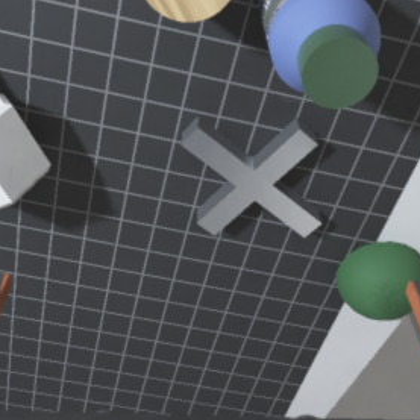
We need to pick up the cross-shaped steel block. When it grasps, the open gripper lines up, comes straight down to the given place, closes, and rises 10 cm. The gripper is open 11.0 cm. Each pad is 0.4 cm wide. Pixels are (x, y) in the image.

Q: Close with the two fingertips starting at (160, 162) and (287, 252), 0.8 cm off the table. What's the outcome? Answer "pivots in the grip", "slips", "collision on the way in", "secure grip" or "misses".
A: secure grip
